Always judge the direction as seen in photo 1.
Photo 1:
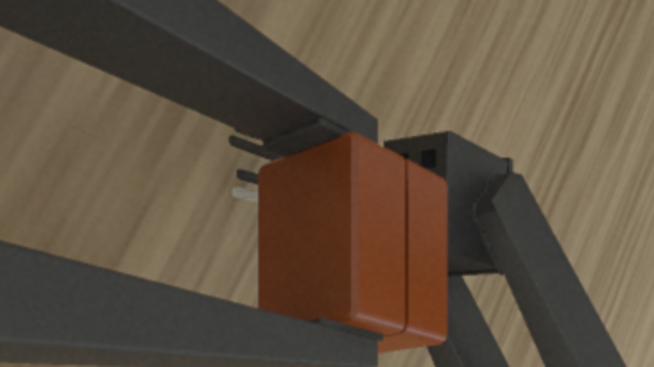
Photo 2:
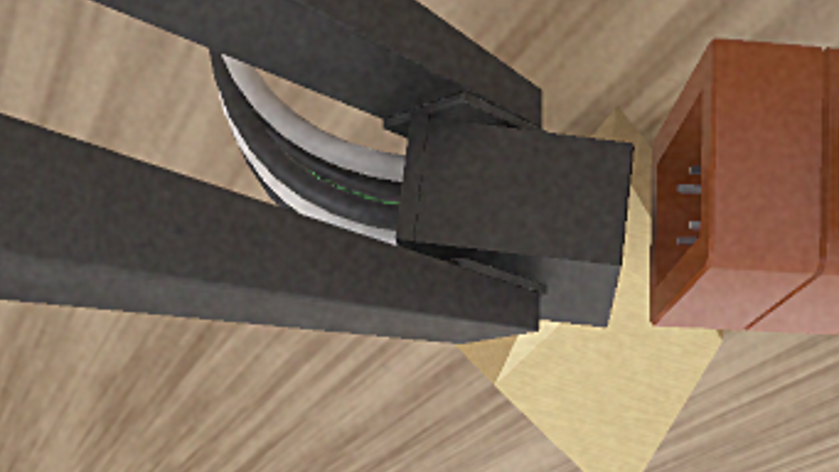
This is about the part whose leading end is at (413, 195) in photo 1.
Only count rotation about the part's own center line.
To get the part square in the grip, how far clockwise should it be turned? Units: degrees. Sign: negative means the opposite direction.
-6
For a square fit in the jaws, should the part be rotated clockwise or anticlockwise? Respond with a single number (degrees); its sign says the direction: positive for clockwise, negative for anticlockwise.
-6
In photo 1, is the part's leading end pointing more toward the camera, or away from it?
Toward
